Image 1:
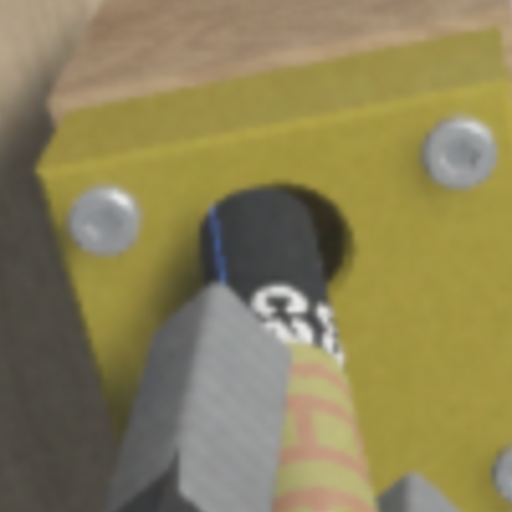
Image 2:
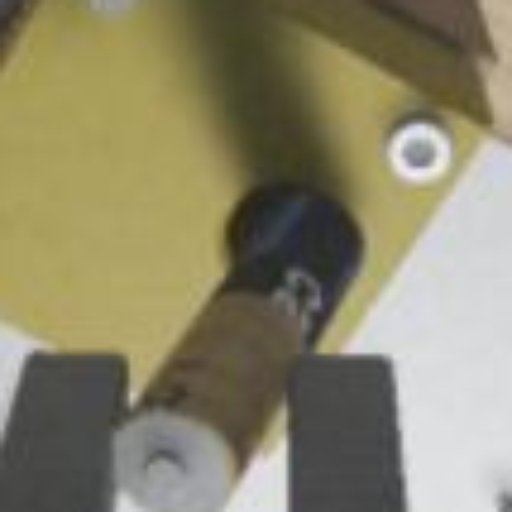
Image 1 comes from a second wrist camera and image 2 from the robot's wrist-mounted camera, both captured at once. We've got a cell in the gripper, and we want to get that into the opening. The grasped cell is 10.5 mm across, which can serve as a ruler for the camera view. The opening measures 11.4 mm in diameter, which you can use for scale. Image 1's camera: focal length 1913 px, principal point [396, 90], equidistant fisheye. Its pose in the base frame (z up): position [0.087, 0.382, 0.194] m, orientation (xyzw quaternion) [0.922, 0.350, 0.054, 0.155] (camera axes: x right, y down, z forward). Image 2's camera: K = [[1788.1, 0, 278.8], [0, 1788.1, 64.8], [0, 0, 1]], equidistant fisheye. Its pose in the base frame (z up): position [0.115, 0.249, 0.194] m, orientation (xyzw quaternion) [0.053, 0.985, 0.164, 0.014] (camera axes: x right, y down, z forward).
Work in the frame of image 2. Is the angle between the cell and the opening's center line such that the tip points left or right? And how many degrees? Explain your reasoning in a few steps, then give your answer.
Tip at [314, 241]
30 mm back along its center line: [224, 384]
If it were straight, that would be at [317, 392]
The difference has a component of 93.2 px left
At about 12.09 px/mm, that's 93.2 / 12.09 = 7.7 mm
Its tail end leans asin(7.7 / 30) = 15° that way, so its tip points right
Answer: right, 15 deg
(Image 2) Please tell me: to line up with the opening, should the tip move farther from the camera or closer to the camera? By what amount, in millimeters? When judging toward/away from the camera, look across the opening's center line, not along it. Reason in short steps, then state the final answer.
Image 2: tip at [314, 241], opening at [282, 239]
Image 1: tip at [255, 233], opening at [283, 248]
Let g be the gap along the axis, d the offset away from image 2's camera, and s the offset to the right in image 2
s ≈ 3.2 mm
In image 2 it looks 0.2 mm out along the axis: 0.41 g + 0.91 d - 0.02 s = 0.2
In image 1 it looks -1.0 mm out along the axis: 0.41 g - 0.72 d - 0.56 s = -1.0
Solving: g = 1.4 mm, d = -0.3 mm
Answer: farther, 0.3 mm
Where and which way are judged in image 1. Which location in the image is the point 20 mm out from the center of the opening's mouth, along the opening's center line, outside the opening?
[267, 346]
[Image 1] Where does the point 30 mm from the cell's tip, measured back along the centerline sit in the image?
[294, 447]
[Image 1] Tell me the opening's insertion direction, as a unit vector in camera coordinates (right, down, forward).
[0.01, -0.32, 0.95]
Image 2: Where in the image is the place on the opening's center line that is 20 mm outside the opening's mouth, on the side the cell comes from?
[280, 332]
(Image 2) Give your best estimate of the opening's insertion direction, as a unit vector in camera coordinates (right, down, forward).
[0.01, -0.32, 0.95]
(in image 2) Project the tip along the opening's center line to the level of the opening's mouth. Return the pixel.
[314, 236]
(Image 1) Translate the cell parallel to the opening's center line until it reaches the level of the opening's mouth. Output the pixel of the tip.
[256, 227]
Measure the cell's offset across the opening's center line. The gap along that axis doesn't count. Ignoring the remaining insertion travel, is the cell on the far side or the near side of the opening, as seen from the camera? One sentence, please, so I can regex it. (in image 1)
It is on the near side.
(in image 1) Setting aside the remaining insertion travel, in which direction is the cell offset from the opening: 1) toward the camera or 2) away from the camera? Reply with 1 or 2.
1
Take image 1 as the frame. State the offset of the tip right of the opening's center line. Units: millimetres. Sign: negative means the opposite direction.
-2.7
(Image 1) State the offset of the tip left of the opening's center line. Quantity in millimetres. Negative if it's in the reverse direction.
2.7
